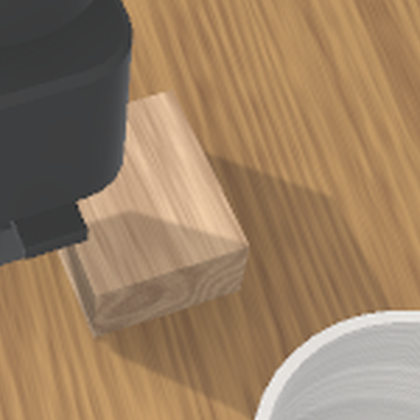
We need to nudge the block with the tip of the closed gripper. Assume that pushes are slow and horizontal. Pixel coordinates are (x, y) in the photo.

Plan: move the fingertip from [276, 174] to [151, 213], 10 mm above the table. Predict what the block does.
It slides along with almost no turn.
